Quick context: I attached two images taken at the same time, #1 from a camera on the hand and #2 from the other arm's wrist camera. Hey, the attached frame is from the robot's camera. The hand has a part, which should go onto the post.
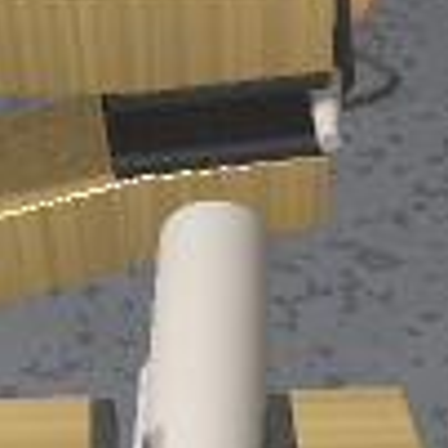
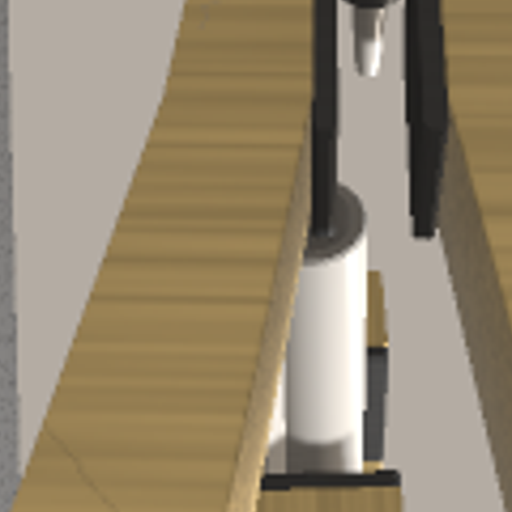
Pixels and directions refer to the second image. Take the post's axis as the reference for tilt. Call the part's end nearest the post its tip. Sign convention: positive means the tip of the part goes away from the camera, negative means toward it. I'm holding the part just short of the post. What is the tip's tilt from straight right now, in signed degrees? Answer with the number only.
2

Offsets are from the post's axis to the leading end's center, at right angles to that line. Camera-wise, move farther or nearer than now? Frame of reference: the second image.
Farther

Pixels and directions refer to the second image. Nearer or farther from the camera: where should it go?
farther

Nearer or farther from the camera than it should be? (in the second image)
nearer

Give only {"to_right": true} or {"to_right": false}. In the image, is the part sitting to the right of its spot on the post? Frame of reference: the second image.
{"to_right": false}

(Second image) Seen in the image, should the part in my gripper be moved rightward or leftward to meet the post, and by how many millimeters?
Rightward, 4.7 mm
